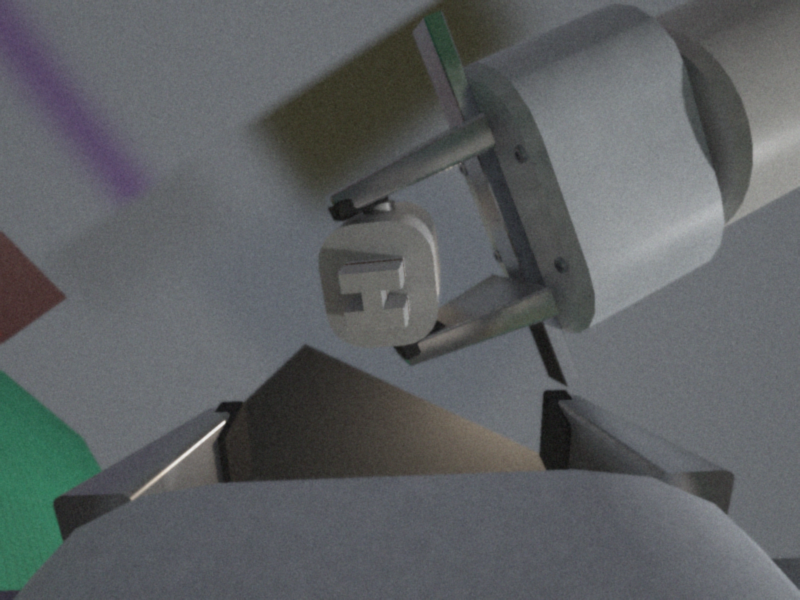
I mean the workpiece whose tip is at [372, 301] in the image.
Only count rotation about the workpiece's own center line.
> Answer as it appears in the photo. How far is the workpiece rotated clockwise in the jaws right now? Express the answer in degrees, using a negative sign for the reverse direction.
17
